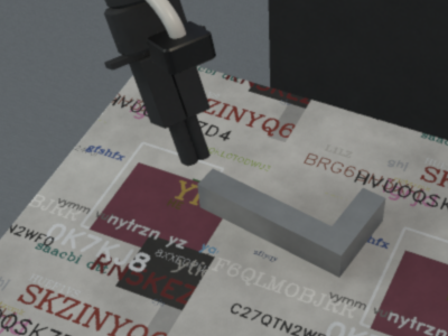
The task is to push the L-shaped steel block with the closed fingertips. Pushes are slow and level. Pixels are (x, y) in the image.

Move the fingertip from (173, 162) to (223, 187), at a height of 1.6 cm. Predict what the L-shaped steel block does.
It slides along with almost no turn.

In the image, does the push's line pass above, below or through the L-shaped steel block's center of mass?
Through it

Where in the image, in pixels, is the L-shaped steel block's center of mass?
(296, 222)

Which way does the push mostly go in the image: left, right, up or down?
right
